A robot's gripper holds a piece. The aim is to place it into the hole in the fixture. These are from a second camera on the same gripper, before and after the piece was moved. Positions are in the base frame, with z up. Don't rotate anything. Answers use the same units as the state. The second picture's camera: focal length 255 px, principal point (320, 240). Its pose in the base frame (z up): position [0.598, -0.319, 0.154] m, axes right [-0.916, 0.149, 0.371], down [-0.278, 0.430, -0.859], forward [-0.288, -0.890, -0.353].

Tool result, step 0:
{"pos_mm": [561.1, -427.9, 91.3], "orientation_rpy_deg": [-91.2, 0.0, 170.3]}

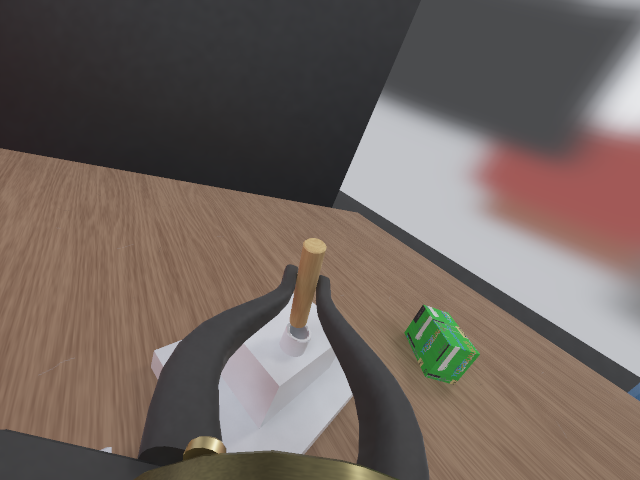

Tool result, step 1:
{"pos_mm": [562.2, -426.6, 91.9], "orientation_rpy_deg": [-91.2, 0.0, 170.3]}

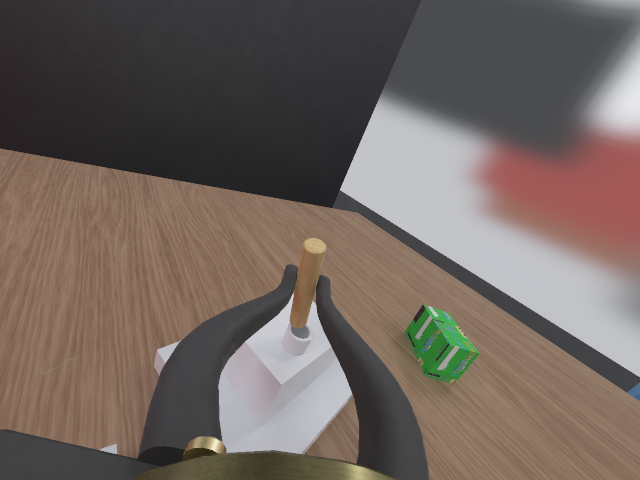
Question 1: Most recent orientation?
[-91.2, 0.0, 170.3]

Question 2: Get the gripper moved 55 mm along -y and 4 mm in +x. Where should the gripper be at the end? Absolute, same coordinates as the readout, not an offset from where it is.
[566.2, -481.6, 91.9]

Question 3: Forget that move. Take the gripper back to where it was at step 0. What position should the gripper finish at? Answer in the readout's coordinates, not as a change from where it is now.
[561.1, -427.9, 91.3]
